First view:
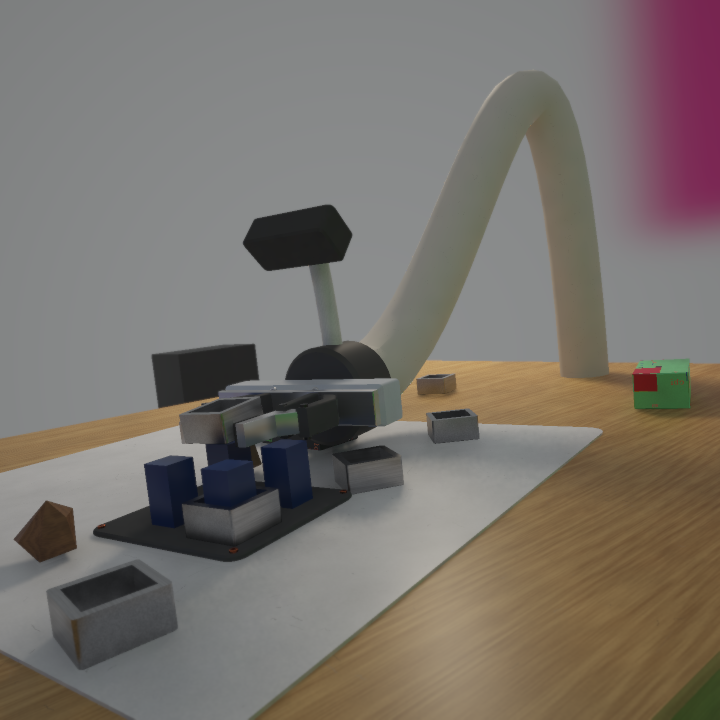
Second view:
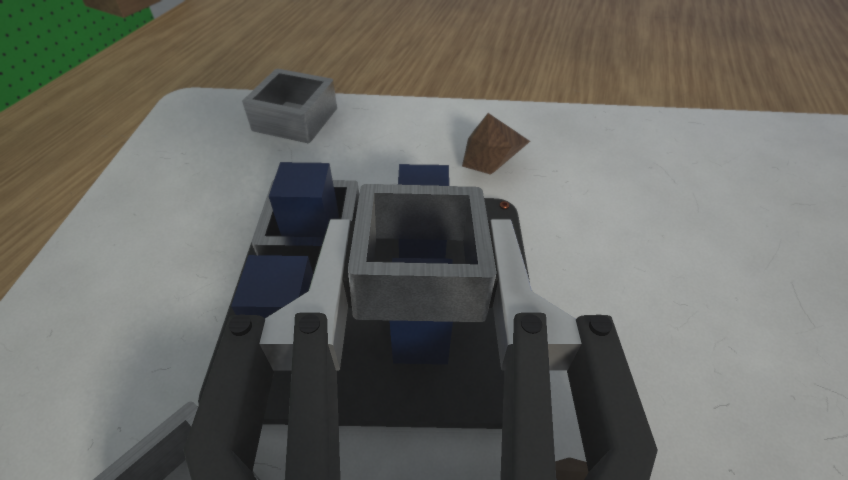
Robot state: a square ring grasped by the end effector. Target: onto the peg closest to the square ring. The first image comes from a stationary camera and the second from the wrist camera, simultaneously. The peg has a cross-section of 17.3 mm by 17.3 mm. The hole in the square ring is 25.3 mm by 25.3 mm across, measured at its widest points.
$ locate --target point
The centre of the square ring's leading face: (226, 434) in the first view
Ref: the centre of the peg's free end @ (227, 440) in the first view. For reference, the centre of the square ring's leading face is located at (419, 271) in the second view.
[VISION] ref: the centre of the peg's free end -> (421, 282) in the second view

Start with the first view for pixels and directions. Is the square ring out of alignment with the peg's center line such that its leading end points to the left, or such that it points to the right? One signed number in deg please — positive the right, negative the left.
5
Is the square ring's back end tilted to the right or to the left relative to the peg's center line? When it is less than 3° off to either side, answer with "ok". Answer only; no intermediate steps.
left
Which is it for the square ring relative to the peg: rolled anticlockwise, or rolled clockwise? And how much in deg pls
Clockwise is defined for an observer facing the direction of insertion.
anticlockwise, 1°
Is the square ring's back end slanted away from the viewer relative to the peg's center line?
no
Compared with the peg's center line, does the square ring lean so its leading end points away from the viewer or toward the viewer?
away
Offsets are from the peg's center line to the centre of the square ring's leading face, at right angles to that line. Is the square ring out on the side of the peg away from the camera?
No
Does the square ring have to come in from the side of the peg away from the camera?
No
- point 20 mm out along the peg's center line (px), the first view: (222, 406)
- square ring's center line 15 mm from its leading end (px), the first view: (220, 408)
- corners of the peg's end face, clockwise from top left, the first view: (205, 444), (227, 436), (249, 437), (227, 445)
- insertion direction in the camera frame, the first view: [0.10, 0.99, 0.09]
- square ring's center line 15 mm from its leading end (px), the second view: (421, 230)
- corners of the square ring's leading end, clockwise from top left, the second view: (364, 229), (475, 231), (487, 323), (352, 320)
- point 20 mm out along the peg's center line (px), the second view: (422, 235)
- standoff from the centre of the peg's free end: 4 mm
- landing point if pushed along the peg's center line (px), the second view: (419, 280)
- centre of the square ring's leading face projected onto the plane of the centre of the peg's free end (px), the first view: (227, 441)
